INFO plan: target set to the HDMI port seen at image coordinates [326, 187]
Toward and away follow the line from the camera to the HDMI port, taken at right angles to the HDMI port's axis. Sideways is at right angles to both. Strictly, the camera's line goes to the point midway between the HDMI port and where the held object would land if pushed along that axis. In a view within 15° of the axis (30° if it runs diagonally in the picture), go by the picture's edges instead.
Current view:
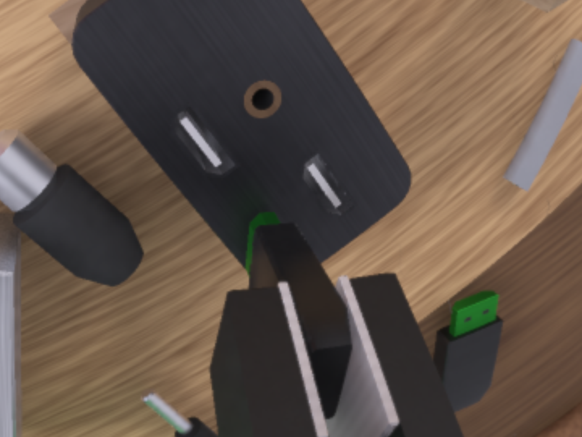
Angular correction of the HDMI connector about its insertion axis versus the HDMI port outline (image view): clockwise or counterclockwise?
counterclockwise
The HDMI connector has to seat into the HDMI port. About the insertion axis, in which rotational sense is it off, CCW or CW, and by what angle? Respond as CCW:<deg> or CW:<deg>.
CW:37
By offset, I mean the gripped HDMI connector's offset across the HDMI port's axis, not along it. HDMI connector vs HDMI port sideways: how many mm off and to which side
16.1 mm, left
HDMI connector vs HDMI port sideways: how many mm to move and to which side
16.1 mm, right
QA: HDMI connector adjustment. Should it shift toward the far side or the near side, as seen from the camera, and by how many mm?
Near side, 2.1 mm
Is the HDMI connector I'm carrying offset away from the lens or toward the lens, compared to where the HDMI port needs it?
It's offset away from the lens.
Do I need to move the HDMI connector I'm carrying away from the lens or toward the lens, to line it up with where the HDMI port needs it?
I need to move it toward the lens.
